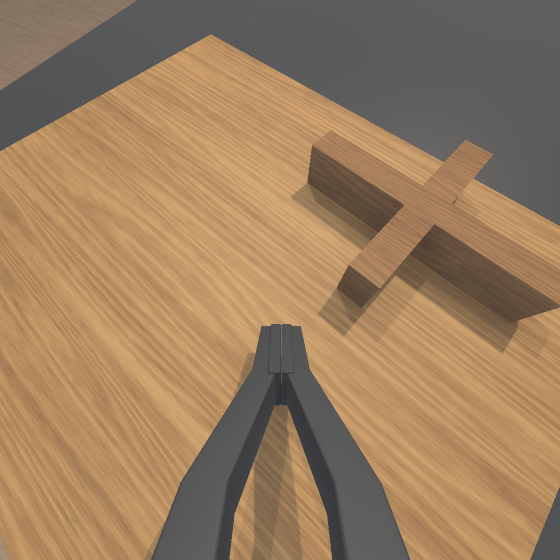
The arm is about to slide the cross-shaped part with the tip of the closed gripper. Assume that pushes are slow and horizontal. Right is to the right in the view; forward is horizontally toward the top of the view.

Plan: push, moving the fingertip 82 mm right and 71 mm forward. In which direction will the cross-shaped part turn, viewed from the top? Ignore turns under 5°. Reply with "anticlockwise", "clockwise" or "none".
none

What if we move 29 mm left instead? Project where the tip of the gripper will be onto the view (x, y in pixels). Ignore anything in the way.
(228, 340)
